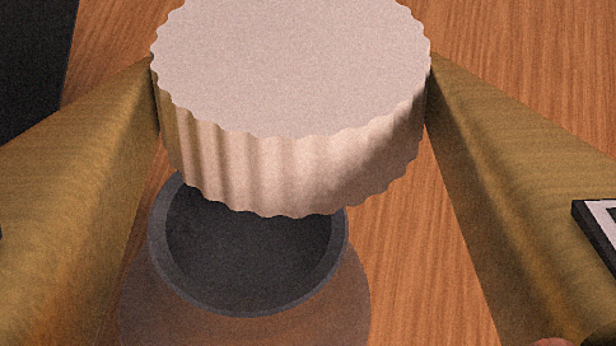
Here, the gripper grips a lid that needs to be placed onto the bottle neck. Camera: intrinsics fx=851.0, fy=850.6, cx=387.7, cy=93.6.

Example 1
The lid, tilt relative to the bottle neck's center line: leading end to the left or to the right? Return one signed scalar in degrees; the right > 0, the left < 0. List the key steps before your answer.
Leading end at (294, 121)
10 mm back along its center line: (293, 72)
If it were straight, that would be at (297, 81)
The difference has a component of 4.9 px to the left
At about 6.64 px/mm, that's 4.9 / 6.64 = 0.7 mm
Its top leans asin(0.7 / 10) = 4° that way, so its leading end points to the right
=> +4
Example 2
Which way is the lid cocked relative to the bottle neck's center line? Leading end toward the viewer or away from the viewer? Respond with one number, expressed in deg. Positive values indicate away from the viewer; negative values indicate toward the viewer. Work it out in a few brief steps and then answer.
If it were straight, the lid would be seen about 37° from end-on
It's seen about 48° from end-on
Its top leans 48 - 37 = 11° away from the viewer, so its leading end points toward the viewer
=> -11
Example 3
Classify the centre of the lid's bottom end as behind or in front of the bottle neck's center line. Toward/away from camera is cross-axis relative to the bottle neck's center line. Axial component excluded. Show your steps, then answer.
Leading end at (294, 121), bottle neck at (249, 222)
Gap along the axis ≈ 21.7 mm
Pushed straight on, it lands at (288, 194)
Its miss has a component of 28.9 px away from the viewer
Scale that way ≈ 4.87 px/mm
Offset = 28.9 / 4.87 = 5.9 mm
=> Behind
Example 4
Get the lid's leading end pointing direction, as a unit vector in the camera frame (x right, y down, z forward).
[-0.05, 0.77, 0.64]
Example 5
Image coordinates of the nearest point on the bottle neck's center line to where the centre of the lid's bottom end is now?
(251, 149)
